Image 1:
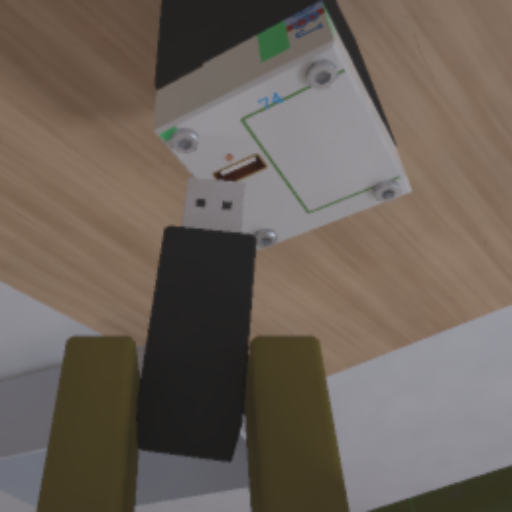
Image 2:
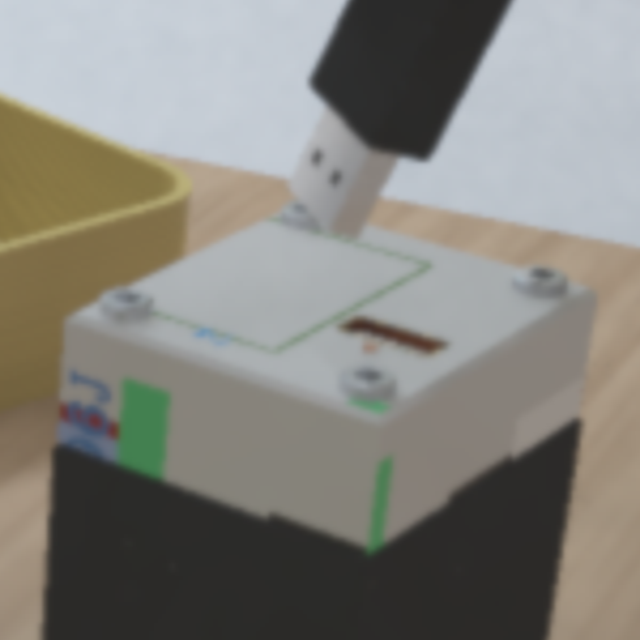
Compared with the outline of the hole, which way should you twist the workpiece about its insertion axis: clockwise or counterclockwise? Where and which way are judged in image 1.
Twist it counterclockwise.

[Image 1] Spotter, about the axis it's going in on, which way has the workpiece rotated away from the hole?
Clockwise

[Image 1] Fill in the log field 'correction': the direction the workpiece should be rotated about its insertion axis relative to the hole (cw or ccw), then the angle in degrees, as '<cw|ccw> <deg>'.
ccw 32

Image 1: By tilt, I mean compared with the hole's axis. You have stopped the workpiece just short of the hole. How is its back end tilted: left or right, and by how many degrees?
Left, 9°

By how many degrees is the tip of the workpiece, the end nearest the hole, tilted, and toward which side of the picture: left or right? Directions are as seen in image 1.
9° to the right

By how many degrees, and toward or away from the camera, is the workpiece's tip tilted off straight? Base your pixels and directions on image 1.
18 degrees, toward the camera.

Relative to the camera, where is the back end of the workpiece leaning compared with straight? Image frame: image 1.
Away from the camera

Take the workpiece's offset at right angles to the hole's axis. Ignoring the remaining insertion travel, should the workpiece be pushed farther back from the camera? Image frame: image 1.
Yes.

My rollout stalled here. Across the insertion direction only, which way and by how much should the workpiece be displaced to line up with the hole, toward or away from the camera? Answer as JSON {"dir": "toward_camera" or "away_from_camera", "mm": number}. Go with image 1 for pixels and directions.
{"dir": "away_from_camera", "mm": 15.8}

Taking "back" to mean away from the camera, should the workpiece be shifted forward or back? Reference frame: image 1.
back

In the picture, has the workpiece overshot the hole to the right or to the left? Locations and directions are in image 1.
It has overshot to the left.
